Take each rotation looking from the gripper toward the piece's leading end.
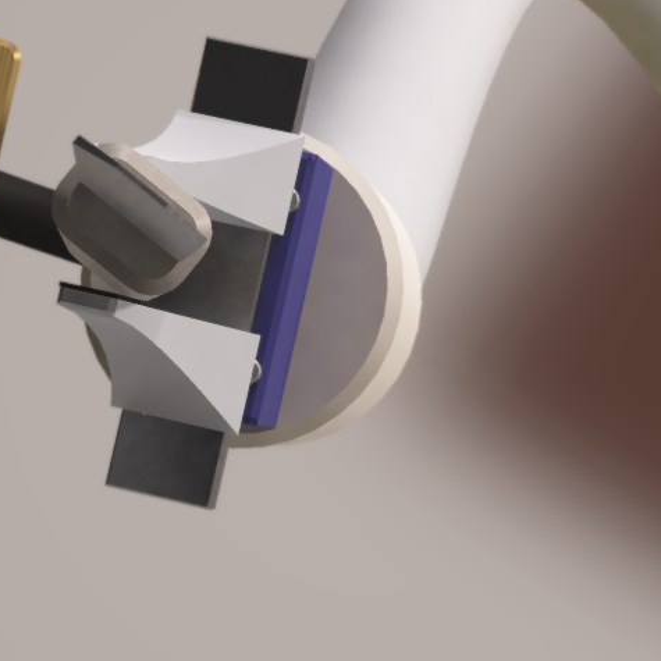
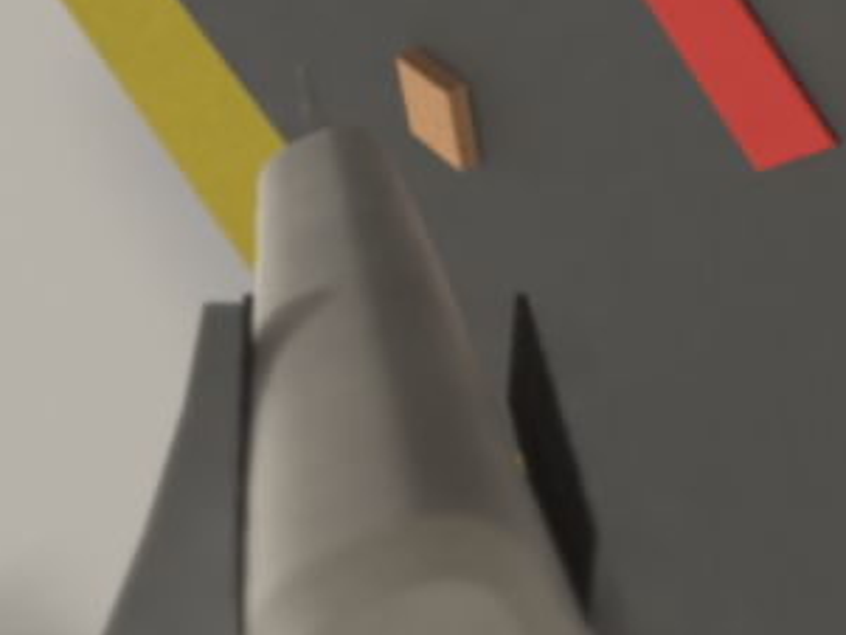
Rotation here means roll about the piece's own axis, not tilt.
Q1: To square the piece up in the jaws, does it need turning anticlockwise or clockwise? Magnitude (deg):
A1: clockwise, 26°
